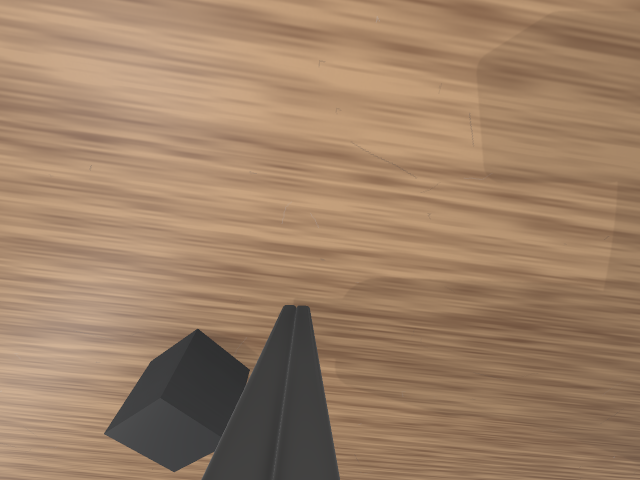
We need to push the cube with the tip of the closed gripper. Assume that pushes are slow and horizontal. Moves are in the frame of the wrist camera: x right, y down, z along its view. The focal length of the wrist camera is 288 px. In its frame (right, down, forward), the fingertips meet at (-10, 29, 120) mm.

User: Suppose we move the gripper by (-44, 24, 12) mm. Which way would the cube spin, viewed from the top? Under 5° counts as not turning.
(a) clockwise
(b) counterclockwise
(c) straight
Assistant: b
